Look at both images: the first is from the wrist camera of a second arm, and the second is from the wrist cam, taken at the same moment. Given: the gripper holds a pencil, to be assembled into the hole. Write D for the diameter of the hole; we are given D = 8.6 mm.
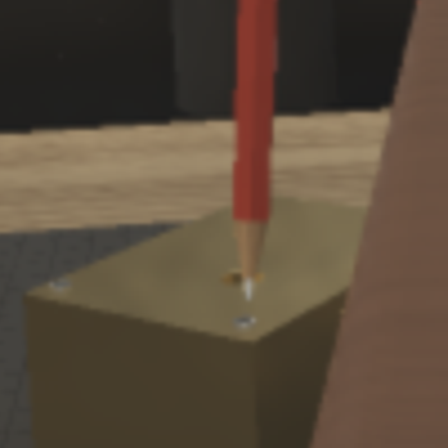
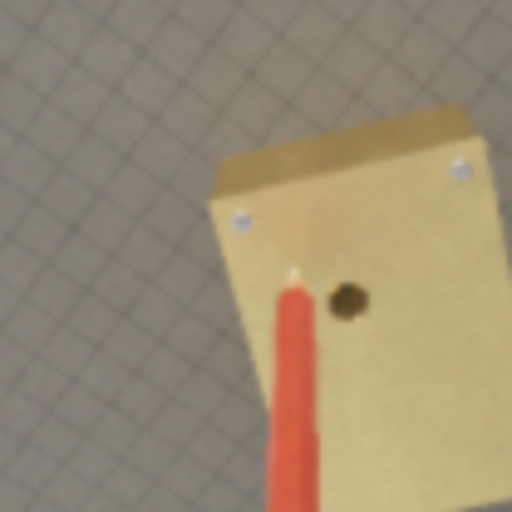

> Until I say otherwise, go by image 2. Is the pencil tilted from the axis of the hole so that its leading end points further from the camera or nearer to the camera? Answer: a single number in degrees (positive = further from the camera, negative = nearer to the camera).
-7
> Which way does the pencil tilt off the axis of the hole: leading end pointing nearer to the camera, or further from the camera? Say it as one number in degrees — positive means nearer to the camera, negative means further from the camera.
+7
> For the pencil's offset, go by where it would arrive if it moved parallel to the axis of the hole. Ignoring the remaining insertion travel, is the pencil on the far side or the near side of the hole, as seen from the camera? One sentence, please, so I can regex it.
It is on the near side.
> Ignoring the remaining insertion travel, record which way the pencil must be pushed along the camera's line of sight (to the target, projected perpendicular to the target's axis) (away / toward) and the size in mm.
Away, 8.0 mm
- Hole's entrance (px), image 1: (241, 277)
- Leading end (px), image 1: (248, 298)
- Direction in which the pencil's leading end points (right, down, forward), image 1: [-0.03, 1.00, 0.00]
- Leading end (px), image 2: (295, 269)
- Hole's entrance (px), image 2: (348, 302)
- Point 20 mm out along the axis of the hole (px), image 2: (351, 338)
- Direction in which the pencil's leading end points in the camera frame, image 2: [-0.01, -0.48, 0.88]
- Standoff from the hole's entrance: 0.2 mm
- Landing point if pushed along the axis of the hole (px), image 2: (295, 268)
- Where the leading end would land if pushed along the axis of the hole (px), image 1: (248, 299)
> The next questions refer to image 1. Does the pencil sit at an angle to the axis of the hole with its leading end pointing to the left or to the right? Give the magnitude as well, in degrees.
Left, 5 degrees
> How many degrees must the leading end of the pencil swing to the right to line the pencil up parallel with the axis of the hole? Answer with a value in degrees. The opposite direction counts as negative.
+5
